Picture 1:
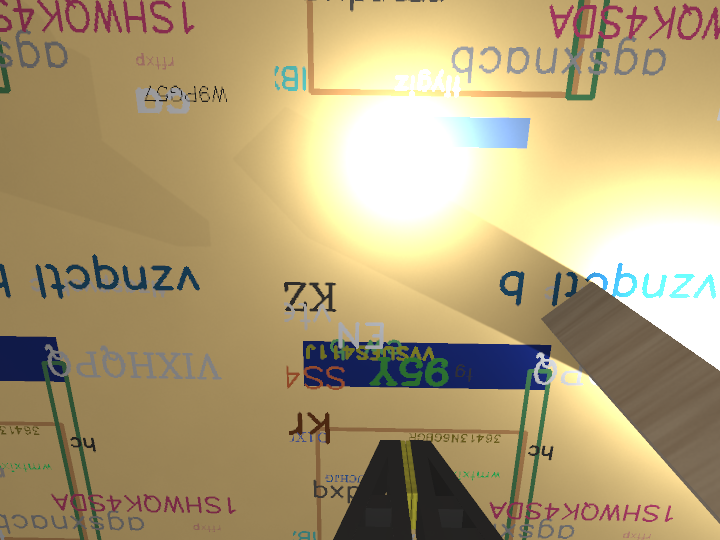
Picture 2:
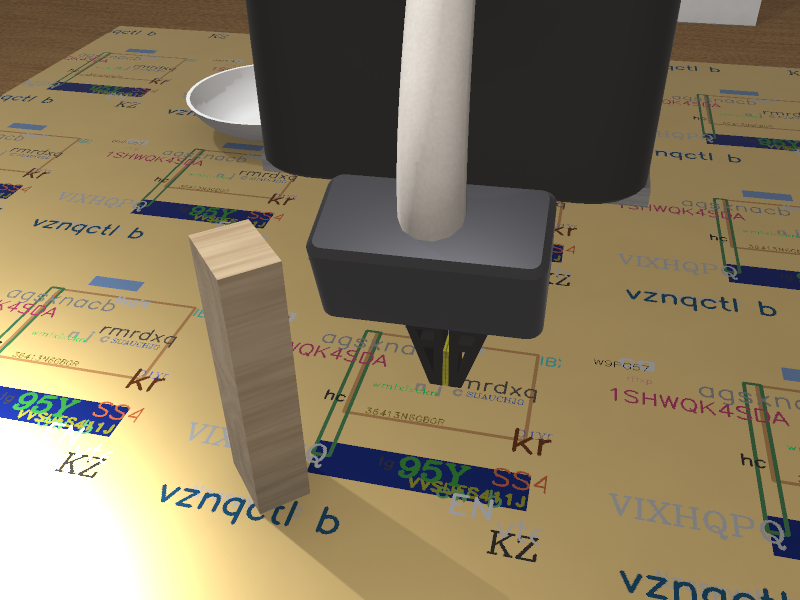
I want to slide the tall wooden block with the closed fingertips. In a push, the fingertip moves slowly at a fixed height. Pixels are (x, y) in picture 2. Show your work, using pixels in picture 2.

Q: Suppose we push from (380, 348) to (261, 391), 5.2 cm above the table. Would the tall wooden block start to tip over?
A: Center of mass: (254, 375)
The push is 5.2 cm up, and the edge of the base is 1.2 cm past the center of mass.
Tipping takes table friction over about 0.2, and most tables have more.
Answer: Yes.
